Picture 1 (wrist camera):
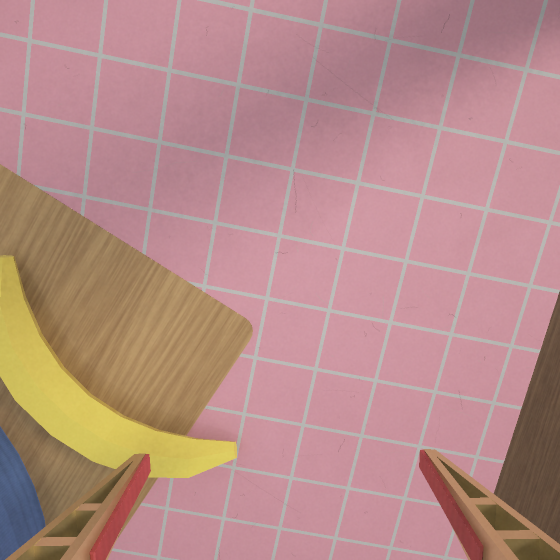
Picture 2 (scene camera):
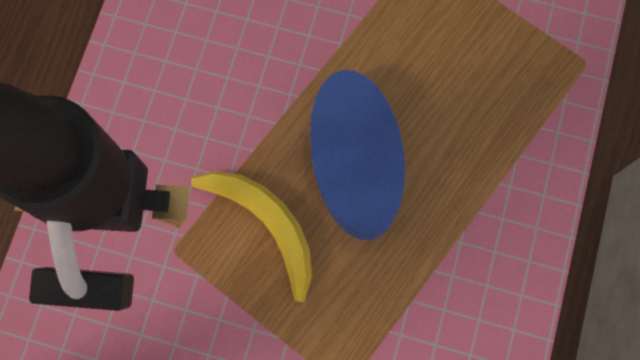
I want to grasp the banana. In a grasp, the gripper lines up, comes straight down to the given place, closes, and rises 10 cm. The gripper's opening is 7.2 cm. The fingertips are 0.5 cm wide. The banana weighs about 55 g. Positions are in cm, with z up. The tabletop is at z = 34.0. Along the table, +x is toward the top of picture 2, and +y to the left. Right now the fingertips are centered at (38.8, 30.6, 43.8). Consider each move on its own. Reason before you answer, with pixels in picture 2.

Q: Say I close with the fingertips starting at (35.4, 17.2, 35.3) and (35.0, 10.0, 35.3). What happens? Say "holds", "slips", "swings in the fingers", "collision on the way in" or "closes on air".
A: Open fingertips: (298, 274) and (377, 279)
Their height above the table: 1.3 cm
Way in: a finger hits the banana at (294, 271).
Answer: collision on the way in

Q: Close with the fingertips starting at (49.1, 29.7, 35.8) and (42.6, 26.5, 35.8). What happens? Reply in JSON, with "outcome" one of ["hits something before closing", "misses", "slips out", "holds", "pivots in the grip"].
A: Open fingertips: (169, 132) and (199, 197)
Their height above the table: 1.8 cm
Way in: clear.
Between the pads: nothing. They close 0.8 cm short of it.
Answer: {"outcome": "misses"}
